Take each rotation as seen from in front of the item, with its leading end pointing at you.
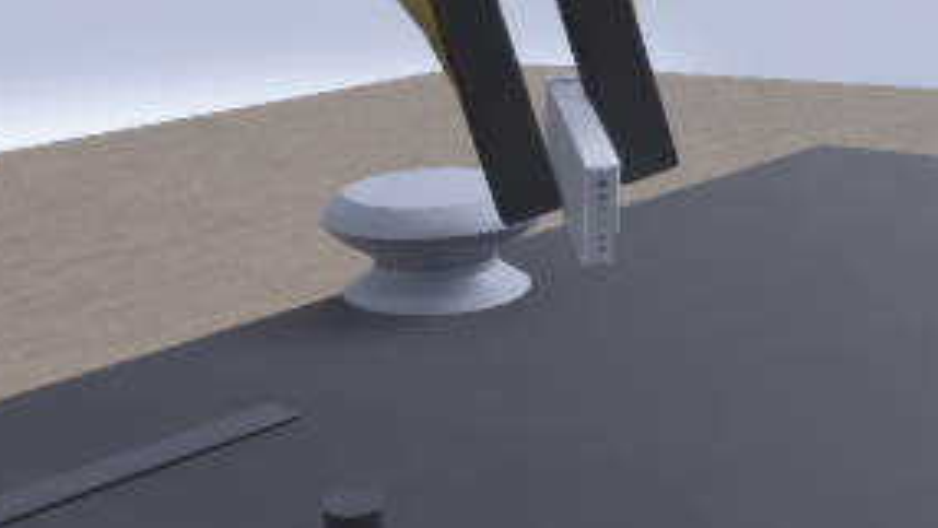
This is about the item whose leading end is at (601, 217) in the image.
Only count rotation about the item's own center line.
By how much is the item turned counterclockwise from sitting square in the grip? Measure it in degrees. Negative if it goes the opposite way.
-14.8

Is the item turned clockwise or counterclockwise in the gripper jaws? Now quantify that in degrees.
14.8° clockwise
